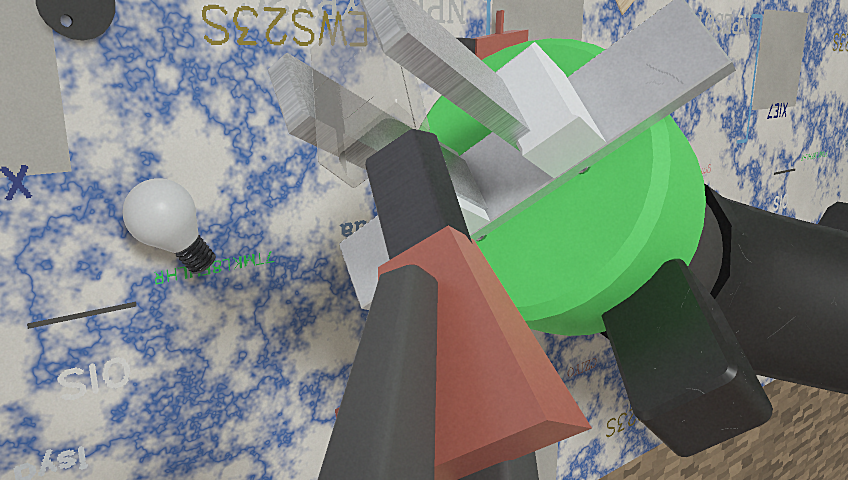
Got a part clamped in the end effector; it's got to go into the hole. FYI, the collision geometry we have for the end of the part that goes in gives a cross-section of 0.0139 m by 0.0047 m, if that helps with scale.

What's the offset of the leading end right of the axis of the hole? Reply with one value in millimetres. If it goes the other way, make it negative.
3.6
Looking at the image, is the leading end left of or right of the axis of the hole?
right
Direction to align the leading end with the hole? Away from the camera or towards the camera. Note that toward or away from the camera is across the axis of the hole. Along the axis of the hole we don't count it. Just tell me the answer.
away
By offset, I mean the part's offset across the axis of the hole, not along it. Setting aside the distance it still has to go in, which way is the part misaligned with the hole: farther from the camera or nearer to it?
Nearer
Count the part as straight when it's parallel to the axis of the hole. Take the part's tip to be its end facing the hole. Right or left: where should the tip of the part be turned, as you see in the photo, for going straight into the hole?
right
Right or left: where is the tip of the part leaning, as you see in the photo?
left
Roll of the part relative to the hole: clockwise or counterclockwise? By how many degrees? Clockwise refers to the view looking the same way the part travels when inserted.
1° clockwise
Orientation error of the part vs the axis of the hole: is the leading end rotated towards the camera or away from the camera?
towards
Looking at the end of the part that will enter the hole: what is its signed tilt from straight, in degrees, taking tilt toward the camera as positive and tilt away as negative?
13°
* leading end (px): (396, 149)
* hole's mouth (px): (373, 147)
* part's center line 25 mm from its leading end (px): (433, 279)
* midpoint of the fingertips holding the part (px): (454, 306)
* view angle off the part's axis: 53°
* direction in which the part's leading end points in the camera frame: [-0.24, -0.84, 0.49]
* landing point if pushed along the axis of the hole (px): (392, 131)
